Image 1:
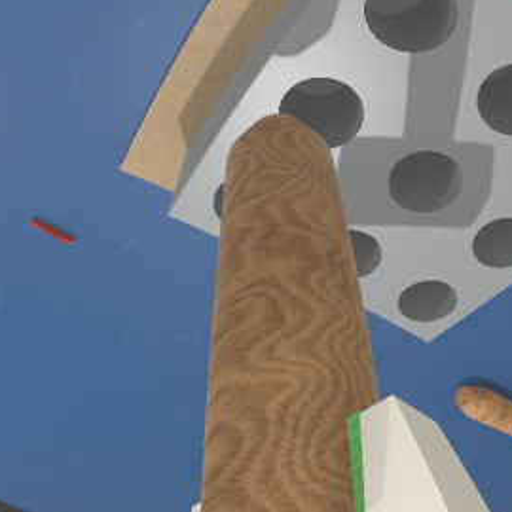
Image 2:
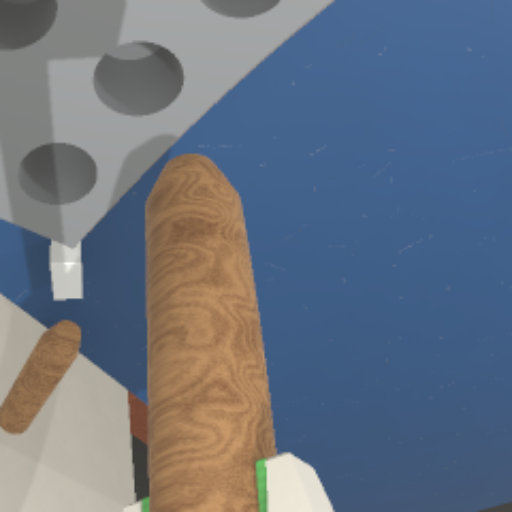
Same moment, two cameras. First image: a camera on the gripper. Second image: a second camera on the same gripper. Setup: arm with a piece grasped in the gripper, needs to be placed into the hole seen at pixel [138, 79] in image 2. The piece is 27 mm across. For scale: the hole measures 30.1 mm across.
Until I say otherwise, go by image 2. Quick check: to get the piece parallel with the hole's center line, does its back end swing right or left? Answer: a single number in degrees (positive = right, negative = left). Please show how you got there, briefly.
Leading end at (190,175)
50 mm back along its center line: (201,298)
If it were straight, that would be at (214,292)
The difference has a component of 14.1 px left
At about 4.07 px/mm, that's 14.1 / 4.07 = 3.5 mm
Its back end leans asin(3.5 / 50) = 4° that way, so its leading end points right
=> +4

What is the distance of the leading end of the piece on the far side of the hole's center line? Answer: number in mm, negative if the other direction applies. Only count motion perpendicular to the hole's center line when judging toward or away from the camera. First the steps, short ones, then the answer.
Image 2: leading end at (190,175), hole at (138,79)
Image 1: leading end at (278,140), hole at (321,114)
Let g be the gap along the axis, d the offset away from image 2's camera, and s the offset to the right in image 2
s ≈ 10.1 mm
In image 2 it looks 31.4 mm out along the axis: 0.44 g + 0.89 d - 0.05 s = 31.4
In image 1 it looks 6.5 mm out along the axis: 0.44 g - 0.88 d + 0.15 s = 6.5
Solving: g = 41.7 mm, d = 15.2 mm
=> +15.2

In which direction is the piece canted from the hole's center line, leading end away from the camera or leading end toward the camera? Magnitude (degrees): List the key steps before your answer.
Leading end at (190,175)
50 mm back along its center line: (201,298)
If it were straight, that would be at (214,292)
The difference has a component of 3.8 px away from the camera
At about 2.66 px/mm, that's 3.8 / 2.66 = 1.4 mm
Its back end leans asin(1.4 / 50) = 2° that way, so its leading end points toward the camera
=> toward, 2°

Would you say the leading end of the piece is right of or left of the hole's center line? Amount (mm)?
right, 10.1 mm
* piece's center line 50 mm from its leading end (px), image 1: (284,247)
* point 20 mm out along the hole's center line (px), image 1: (323,140)
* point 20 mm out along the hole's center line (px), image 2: (142,106)
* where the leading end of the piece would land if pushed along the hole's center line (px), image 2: (175,110)
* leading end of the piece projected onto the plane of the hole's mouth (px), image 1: (281,84)

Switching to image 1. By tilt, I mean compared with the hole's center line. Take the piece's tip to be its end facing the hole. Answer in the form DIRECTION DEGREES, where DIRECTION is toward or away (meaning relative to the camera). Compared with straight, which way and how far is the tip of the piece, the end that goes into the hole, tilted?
away 3
